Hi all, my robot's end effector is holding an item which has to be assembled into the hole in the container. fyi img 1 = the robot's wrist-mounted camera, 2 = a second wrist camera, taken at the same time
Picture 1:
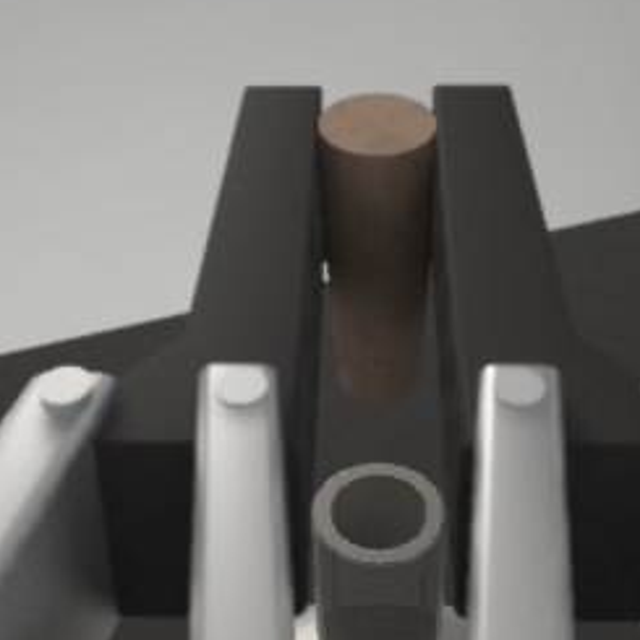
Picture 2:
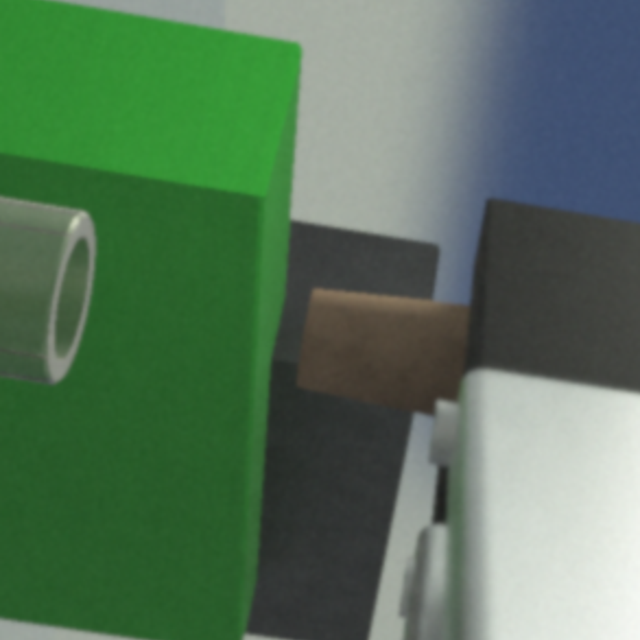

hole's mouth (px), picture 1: [378, 511]
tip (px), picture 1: [378, 374]
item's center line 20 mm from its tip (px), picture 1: [378, 250]
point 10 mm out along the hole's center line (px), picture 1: [378, 458]
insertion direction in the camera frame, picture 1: [0.02, 0.87, 0.49]
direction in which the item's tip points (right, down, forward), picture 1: [0.02, 0.87, 0.49]
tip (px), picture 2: [305, 337]
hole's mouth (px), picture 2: [72, 298]
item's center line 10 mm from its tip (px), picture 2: [397, 352]
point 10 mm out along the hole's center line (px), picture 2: [165, 313]
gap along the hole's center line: 25.2 mm
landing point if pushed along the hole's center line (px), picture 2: [72, 299]
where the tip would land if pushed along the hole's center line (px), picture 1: [379, 511]
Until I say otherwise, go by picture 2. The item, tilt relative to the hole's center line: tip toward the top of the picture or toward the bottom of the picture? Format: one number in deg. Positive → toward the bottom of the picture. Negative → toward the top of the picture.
0
